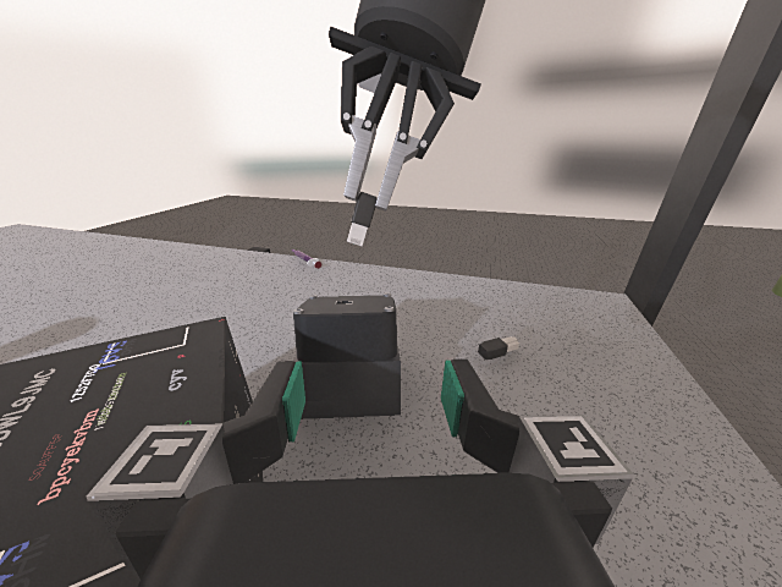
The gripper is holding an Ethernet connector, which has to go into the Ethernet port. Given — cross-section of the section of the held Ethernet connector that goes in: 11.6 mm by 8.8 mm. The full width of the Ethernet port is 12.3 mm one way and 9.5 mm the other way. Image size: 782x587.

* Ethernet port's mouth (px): [344, 302]
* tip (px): [354, 243]
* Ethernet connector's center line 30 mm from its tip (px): [365, 205]
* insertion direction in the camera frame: [0.02, 0.98, 0.21]
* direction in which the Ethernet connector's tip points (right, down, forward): [-0.30, 0.94, 0.17]
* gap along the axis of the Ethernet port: 46 mm
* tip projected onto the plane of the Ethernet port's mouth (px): [356, 301]
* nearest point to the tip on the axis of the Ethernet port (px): [341, 244]
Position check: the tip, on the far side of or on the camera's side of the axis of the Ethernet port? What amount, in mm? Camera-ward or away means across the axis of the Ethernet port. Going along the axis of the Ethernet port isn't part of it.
Can't tell exactly from this view: probably between 3 mm to the camera's side and 14 mm to the far side. I'd look again from closer, or from another side.
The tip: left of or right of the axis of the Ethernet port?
right
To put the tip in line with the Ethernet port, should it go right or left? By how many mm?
left, 10 mm
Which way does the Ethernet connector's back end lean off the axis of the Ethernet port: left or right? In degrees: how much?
right, 18°
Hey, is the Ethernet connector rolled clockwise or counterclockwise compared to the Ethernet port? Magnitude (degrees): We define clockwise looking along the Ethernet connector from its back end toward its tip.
Unclear from this view: somewhere between 14° clockwise and 25° counterclockwise. A closer look or another angle would help.
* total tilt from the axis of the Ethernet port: 18°
